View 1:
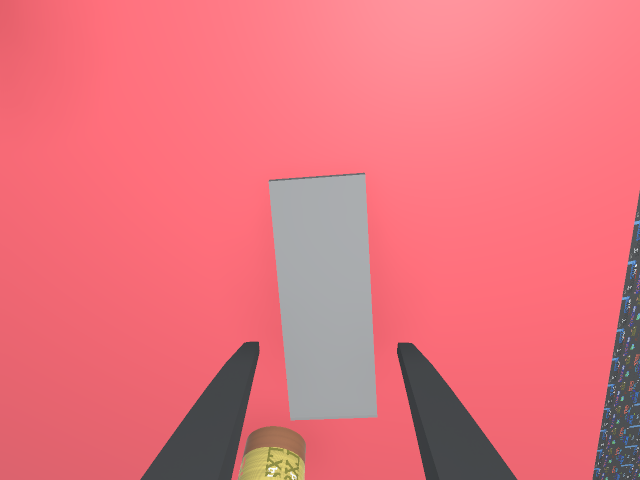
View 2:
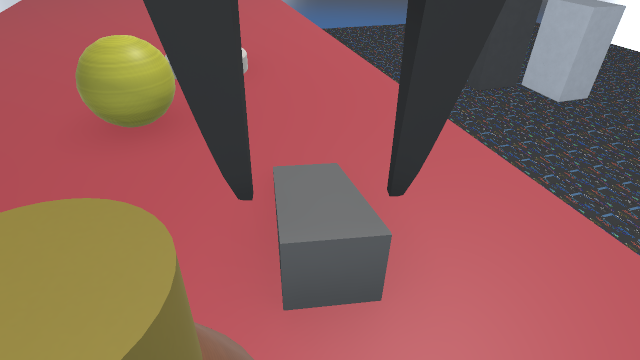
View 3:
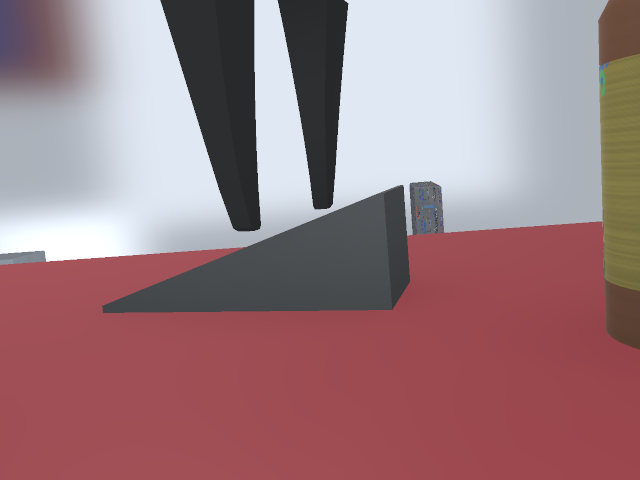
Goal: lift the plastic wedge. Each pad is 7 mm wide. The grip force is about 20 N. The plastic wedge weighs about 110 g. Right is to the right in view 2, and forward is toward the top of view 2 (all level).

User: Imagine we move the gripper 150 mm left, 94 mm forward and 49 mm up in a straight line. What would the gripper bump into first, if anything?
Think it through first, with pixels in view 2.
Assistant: Path of the gripper's tip: (321, 195) to (83, 39)
Height above the table: 32 mm to 81 mm
Nothing is in the way.
Answer: Nothing
